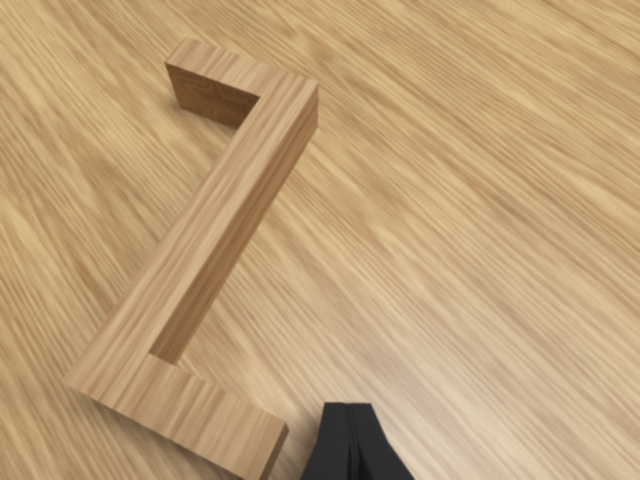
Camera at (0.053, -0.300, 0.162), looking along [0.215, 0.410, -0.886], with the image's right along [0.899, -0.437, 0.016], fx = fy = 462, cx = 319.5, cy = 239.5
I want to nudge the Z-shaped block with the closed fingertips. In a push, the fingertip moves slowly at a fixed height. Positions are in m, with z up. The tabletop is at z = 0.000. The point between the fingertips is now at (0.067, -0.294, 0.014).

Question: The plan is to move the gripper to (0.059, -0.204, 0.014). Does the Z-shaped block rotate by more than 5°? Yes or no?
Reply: No
